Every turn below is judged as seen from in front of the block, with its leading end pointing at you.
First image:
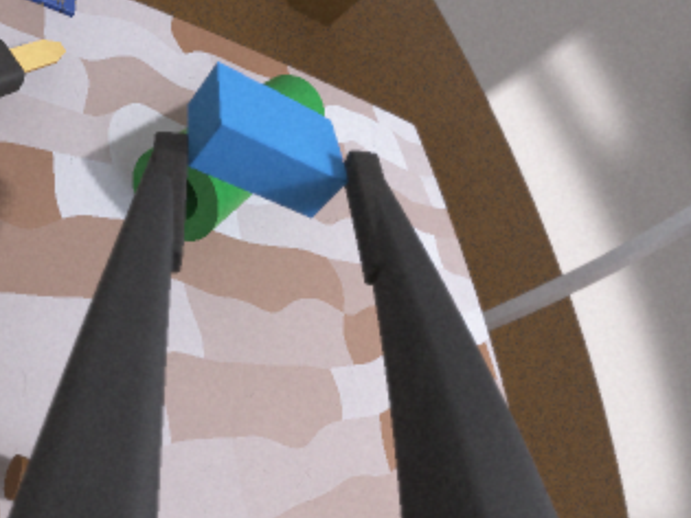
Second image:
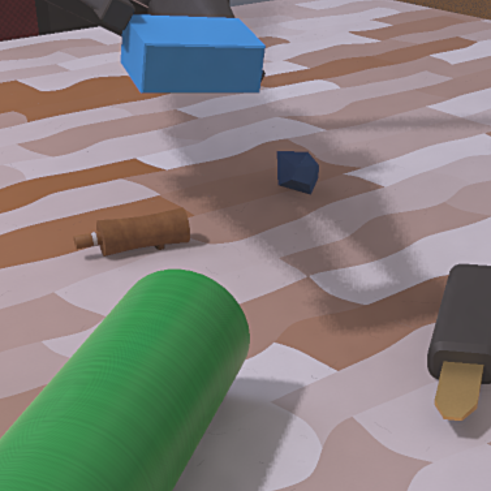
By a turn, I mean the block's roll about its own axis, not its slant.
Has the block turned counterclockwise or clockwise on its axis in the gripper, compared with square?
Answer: counterclockwise
